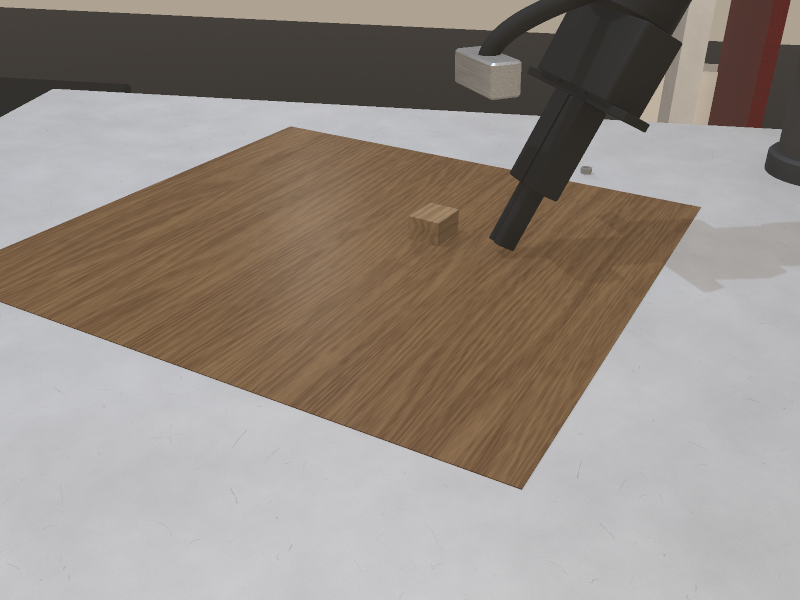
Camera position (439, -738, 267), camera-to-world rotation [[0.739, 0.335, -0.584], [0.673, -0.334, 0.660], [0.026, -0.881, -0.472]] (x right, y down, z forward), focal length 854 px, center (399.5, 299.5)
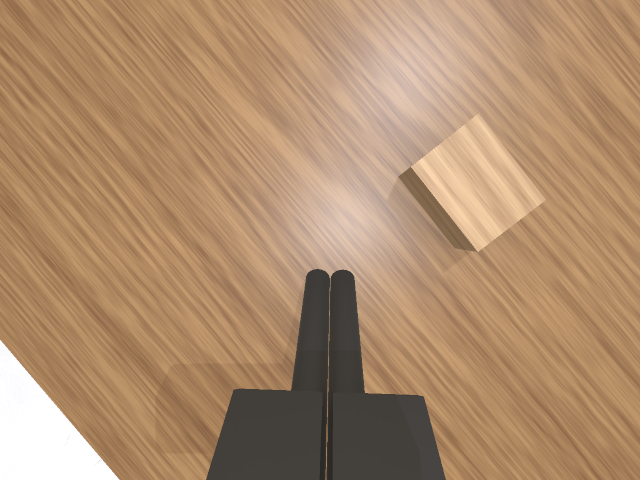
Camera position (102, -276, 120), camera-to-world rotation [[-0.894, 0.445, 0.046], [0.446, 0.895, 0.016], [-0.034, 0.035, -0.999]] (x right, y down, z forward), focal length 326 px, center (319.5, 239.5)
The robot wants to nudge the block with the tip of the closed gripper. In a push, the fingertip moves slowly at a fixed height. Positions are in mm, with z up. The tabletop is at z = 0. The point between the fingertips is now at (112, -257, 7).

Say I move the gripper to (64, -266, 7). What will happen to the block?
It slides along with almost no turn.

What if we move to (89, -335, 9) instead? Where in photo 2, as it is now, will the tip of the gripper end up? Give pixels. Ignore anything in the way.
(287, 52)

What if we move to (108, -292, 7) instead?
(295, 192)
